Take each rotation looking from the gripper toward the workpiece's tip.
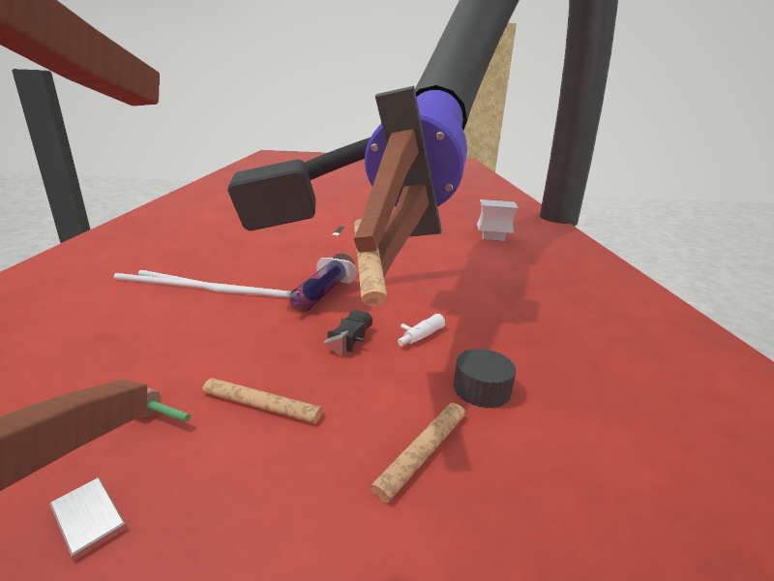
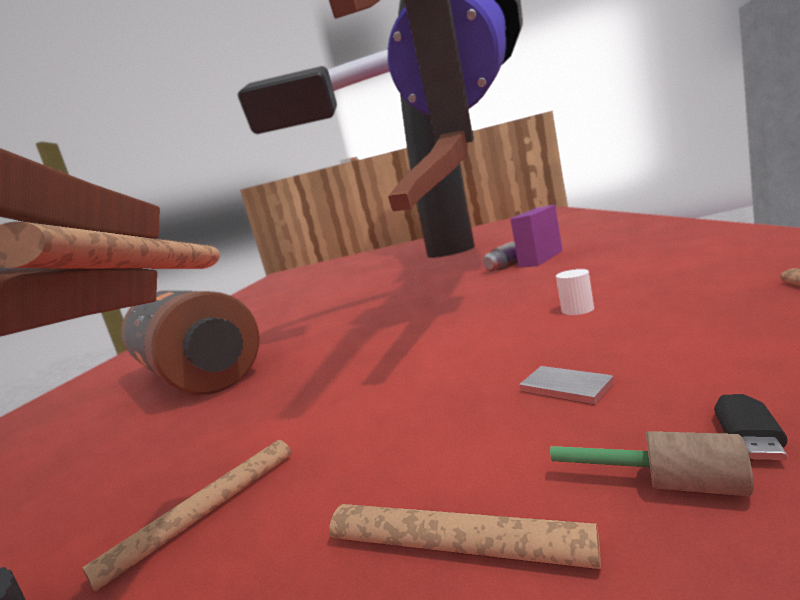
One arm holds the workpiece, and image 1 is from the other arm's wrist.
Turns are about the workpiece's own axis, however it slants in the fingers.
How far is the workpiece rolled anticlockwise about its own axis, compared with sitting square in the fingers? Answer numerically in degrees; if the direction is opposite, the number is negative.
17
